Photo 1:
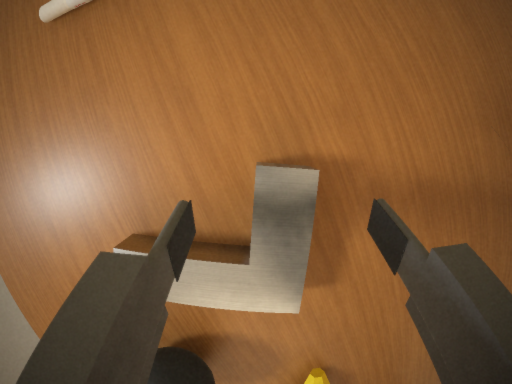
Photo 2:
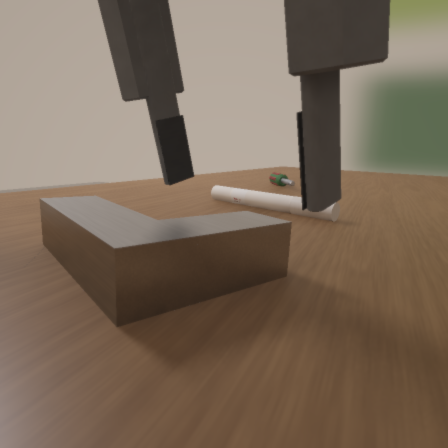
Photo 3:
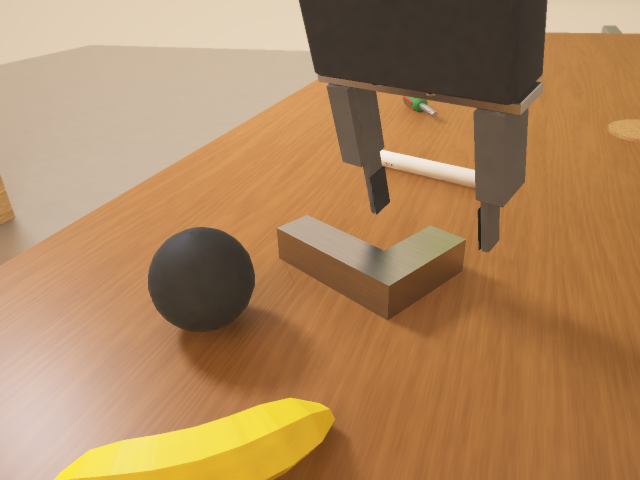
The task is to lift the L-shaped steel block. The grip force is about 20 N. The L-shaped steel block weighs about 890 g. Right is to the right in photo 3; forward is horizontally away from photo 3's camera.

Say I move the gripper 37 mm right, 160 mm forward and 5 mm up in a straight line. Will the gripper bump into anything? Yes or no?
No
